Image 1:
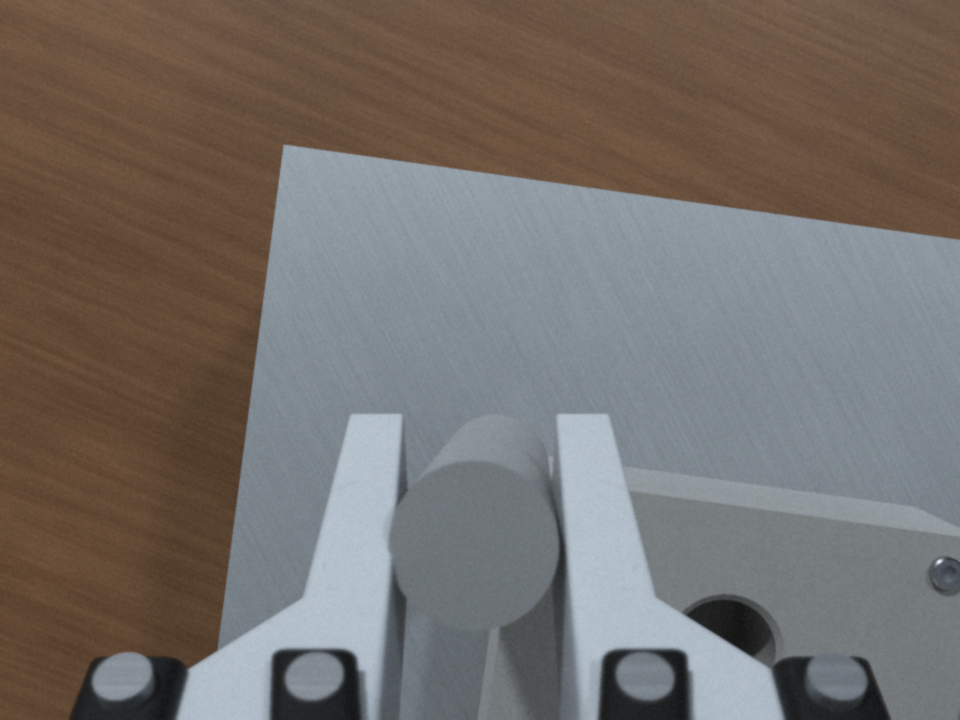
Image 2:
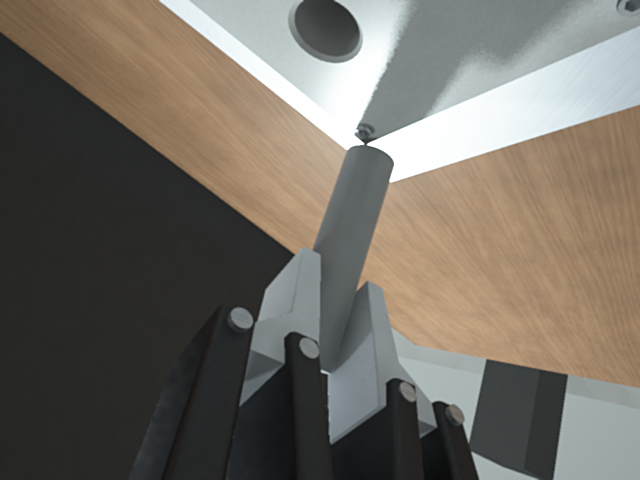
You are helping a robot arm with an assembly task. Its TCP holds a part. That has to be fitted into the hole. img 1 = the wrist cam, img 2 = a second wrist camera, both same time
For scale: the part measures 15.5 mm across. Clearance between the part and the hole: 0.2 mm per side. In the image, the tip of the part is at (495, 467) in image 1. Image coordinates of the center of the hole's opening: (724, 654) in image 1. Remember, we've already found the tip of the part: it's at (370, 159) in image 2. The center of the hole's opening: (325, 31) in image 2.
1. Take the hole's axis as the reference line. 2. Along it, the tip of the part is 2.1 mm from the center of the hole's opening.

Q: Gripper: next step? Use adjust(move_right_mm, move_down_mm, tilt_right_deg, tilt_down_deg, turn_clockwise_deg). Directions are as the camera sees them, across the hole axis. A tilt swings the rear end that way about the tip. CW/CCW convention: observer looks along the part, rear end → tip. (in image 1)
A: adjust(34.2, 28.3, 3, 2, 0)

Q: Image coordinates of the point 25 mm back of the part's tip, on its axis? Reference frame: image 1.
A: (489, 489)

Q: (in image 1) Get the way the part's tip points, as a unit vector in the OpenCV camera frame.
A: [0.05, -0.02, 1.00]

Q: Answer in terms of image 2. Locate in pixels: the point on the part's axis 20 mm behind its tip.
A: (351, 216)

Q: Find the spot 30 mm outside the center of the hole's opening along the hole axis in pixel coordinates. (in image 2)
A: (276, 136)

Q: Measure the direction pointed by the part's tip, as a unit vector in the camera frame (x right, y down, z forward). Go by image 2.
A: [0.31, -0.90, 0.31]

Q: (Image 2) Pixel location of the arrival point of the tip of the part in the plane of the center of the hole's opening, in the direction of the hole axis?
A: (372, 153)

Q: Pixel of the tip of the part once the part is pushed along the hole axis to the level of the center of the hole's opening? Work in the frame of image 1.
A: (495, 465)
